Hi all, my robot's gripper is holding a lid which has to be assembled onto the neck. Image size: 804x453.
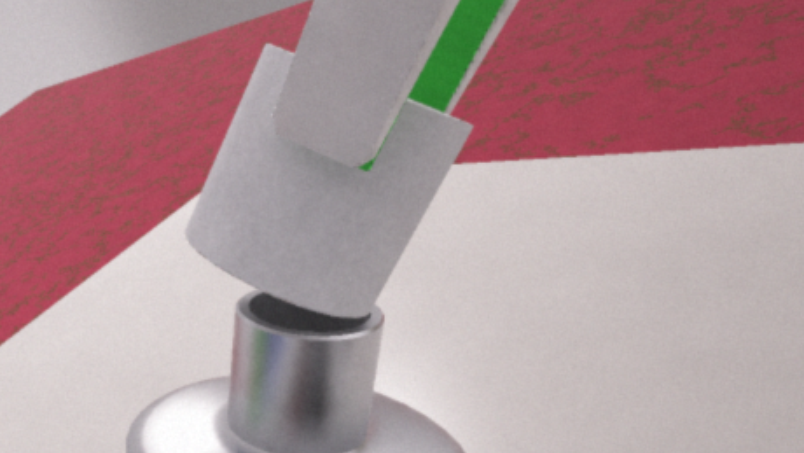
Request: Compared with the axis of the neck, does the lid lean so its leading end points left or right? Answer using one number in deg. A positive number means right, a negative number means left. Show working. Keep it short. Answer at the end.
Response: Leading end at (275, 270)
10 mm back along its center line: (311, 196)
If it were straight, that would be at (282, 191)
The difference has a component of 29.5 px right
At about 8.55 px/mm, that's 29.5 / 8.55 = 3.5 mm
Its rear end leans asin(3.5 / 10) = 20° that way, so its leading end points left
Answer: -20
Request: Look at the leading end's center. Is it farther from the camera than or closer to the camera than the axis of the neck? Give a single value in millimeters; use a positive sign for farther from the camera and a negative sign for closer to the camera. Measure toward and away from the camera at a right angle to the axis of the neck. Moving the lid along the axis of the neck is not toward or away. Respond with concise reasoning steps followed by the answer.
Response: Leading end at (275, 270), neck at (308, 308)
Gap along the axis ≈ 4.5 mm
Pushed straight on, it lands at (272, 303)
Its miss has a component of 2.2 px farther from the camera
Scale that way ≈ 2.89 px/mm
Offset = 2.2 / 2.89 = 0.8 mm
Answer: 0.8
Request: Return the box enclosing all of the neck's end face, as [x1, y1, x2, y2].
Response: [235, 283, 384, 337]
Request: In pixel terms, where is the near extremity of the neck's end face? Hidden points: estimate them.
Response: (307, 336)
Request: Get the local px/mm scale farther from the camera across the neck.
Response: 2.9
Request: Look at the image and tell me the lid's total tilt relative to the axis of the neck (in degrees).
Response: 21
